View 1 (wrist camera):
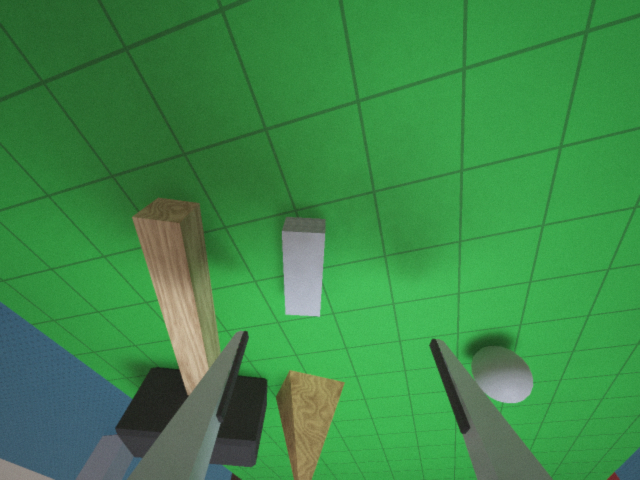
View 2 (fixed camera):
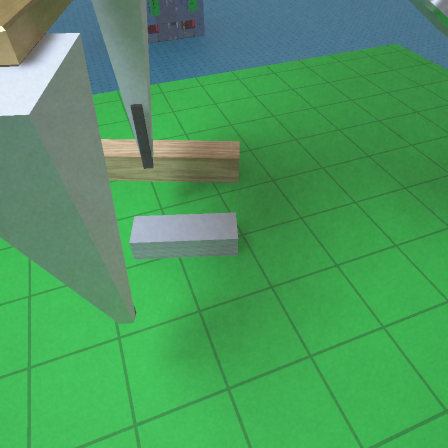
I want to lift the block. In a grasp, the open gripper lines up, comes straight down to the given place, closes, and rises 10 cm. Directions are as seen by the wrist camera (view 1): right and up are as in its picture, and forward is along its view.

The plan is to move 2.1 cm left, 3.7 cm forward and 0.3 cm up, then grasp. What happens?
The fingers miss it, and close on air.

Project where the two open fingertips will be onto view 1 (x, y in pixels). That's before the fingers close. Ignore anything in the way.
(232, 309) and (375, 315)

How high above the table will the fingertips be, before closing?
0.7 cm
